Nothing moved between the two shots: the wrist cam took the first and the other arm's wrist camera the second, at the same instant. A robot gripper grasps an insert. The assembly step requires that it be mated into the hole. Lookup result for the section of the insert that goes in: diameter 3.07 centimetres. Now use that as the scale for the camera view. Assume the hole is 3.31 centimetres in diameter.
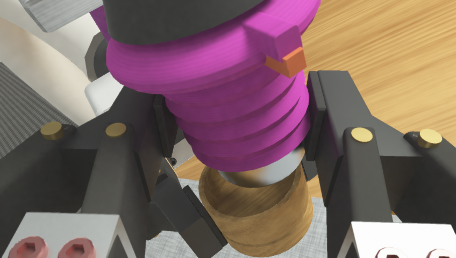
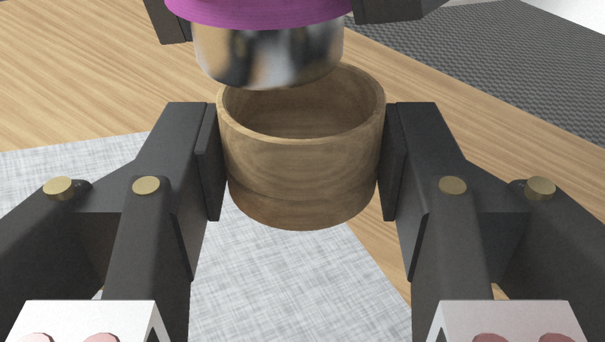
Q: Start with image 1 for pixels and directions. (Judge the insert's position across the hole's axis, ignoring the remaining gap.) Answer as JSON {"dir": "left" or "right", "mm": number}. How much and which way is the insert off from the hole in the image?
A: {"dir": "right", "mm": 6.9}
